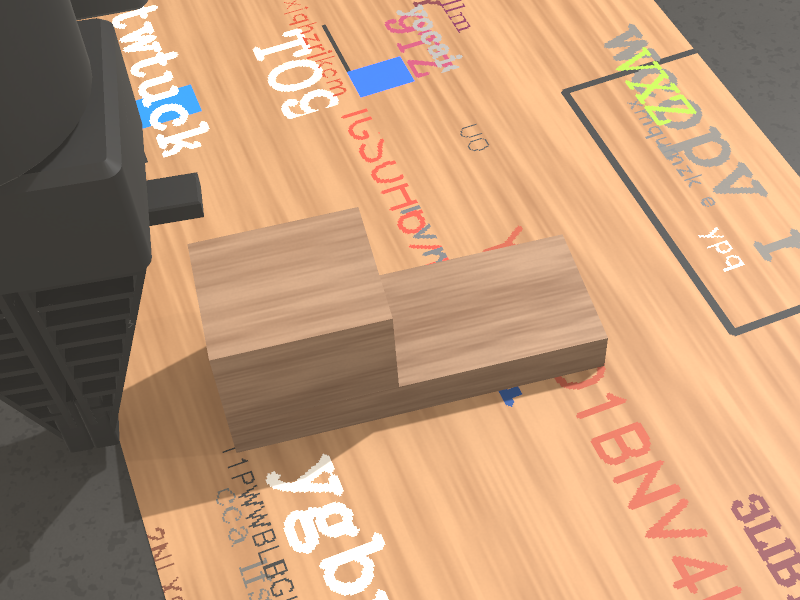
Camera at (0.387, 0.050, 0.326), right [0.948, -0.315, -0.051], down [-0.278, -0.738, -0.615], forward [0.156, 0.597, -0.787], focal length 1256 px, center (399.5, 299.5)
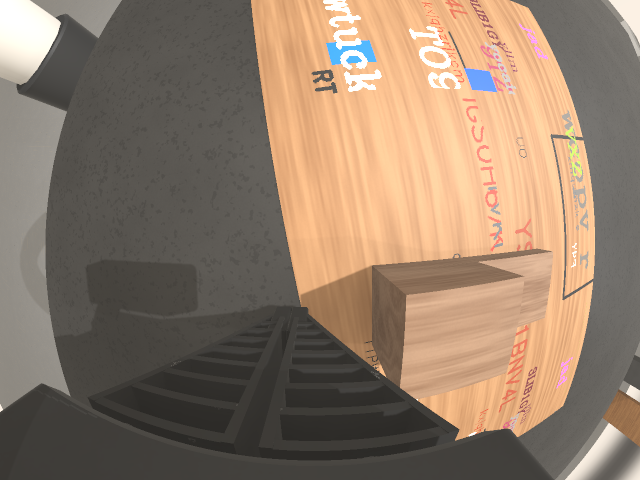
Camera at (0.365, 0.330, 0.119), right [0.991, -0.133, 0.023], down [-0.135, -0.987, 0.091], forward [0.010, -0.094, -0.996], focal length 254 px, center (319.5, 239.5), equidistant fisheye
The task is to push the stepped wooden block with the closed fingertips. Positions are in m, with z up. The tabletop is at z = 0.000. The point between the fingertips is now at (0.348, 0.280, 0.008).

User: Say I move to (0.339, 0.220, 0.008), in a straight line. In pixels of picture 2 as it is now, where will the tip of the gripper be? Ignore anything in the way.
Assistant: (295, 416)

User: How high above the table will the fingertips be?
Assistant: 0.008 m

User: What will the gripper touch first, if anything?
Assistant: Nothing
